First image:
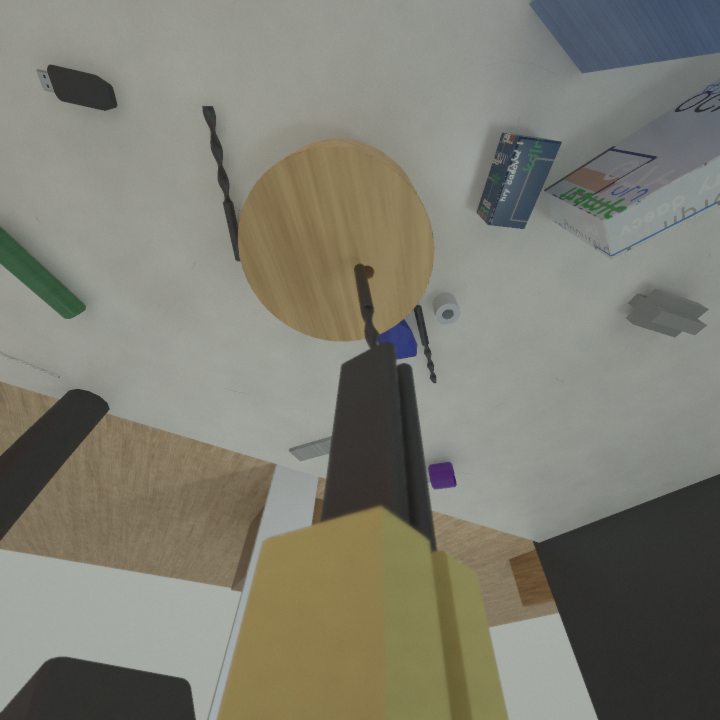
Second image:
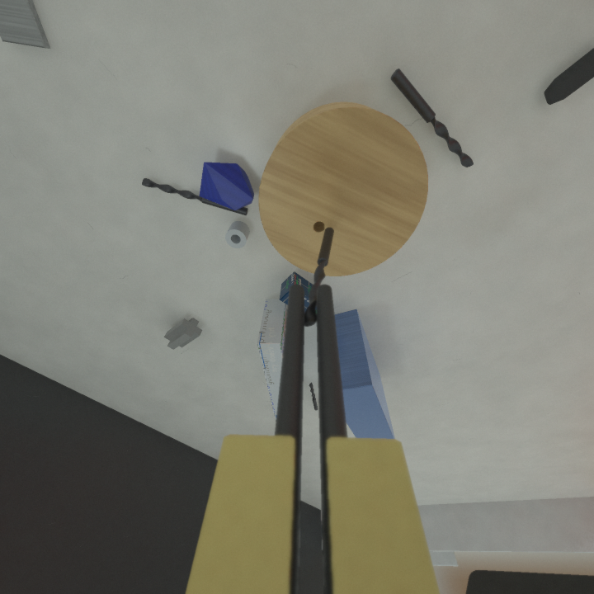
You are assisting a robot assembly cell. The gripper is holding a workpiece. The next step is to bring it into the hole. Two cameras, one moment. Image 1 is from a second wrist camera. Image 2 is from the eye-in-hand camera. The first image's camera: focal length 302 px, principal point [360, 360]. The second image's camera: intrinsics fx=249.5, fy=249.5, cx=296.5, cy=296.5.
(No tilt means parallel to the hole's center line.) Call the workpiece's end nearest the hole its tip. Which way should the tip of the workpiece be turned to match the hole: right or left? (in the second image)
Left
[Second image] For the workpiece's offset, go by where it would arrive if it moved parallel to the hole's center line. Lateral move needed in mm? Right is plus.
-7 mm
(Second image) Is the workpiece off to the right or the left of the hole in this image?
The right
